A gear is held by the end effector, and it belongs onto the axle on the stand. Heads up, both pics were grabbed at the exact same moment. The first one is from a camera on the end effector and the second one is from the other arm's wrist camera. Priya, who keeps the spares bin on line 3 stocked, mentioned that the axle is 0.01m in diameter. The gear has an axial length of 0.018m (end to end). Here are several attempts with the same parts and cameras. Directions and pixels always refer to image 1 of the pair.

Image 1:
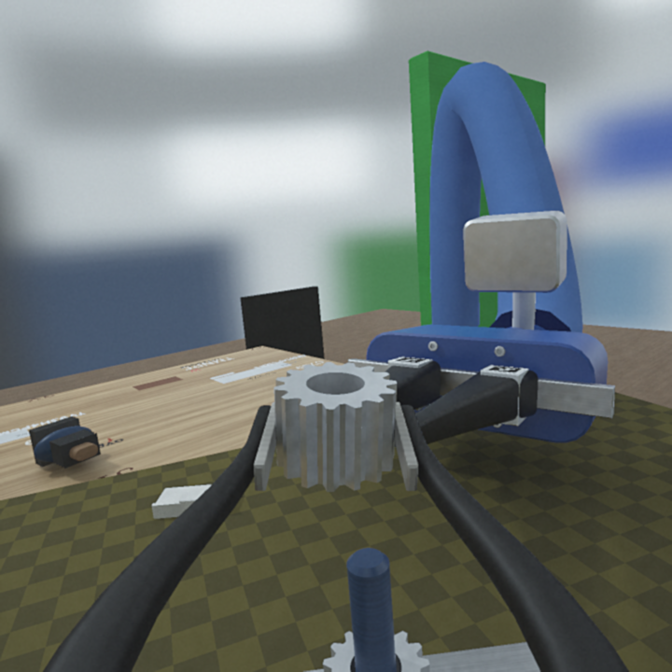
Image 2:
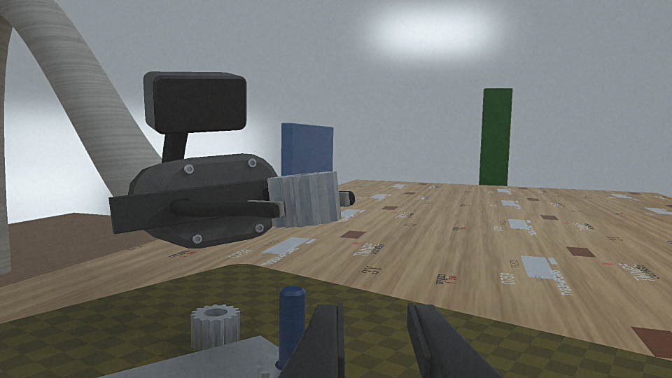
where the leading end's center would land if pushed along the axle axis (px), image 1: (344, 557)
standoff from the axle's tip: 25.2 mm

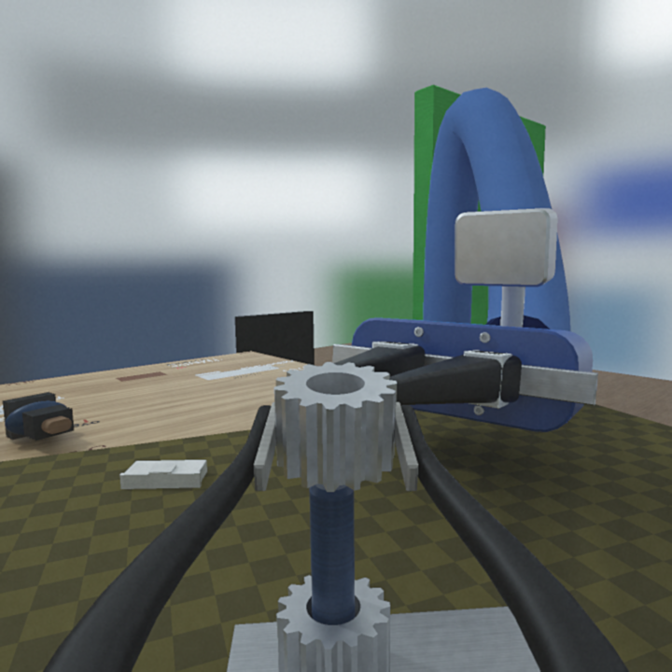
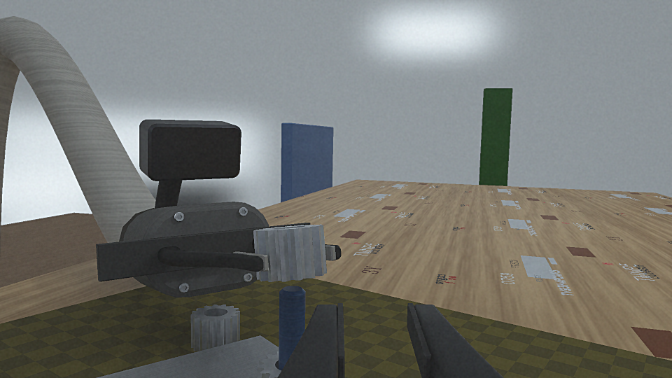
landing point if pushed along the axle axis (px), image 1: (335, 480)
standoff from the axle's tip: 5.5 mm

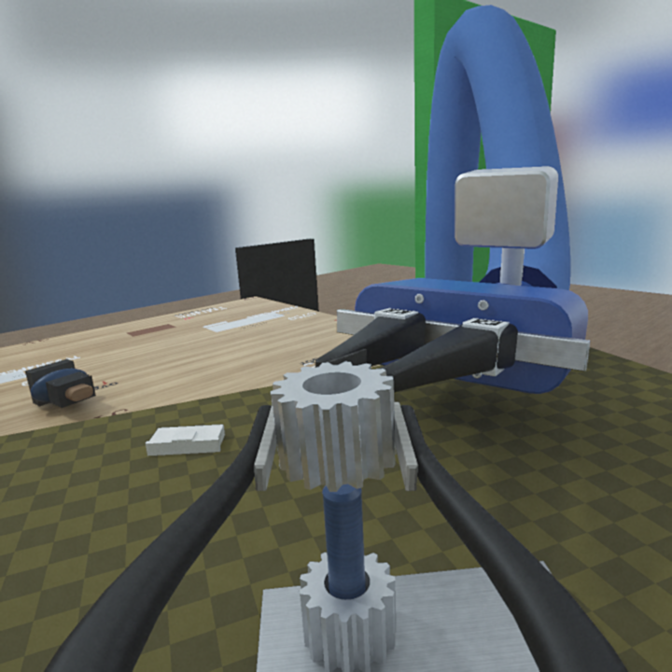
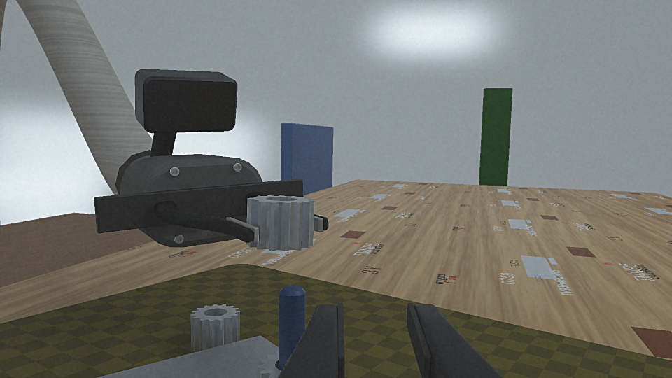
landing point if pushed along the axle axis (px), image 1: (341, 514)
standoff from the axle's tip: 14.9 mm

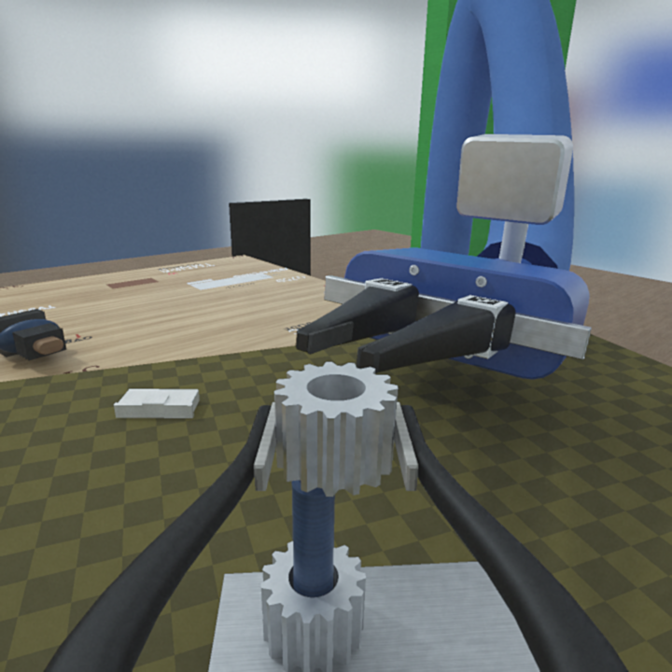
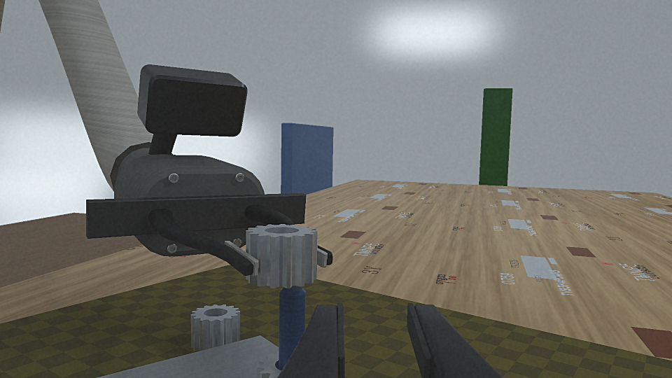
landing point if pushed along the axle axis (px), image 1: (334, 476)
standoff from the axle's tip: 4.9 mm

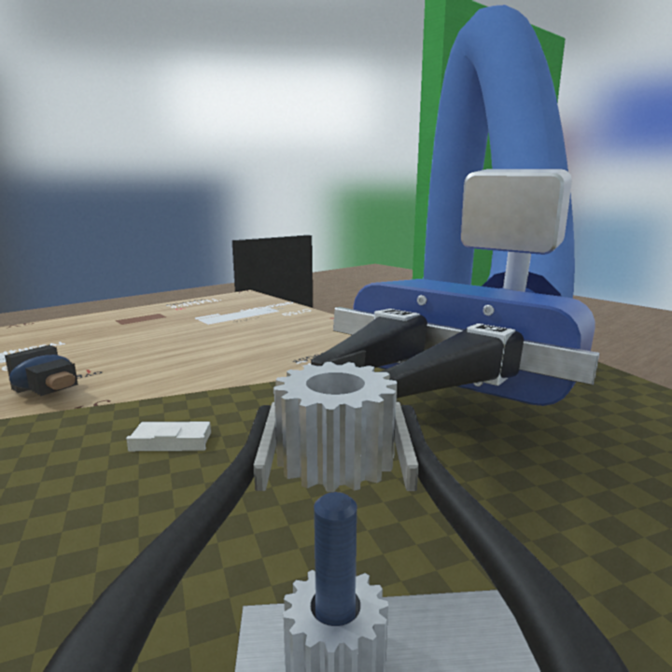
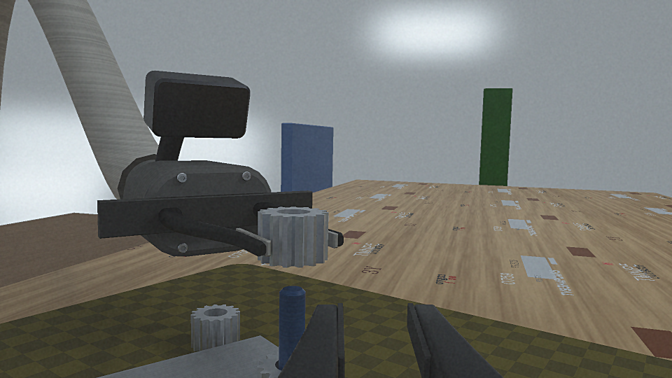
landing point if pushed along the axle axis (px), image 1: (335, 501)
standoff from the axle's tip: 11.5 mm
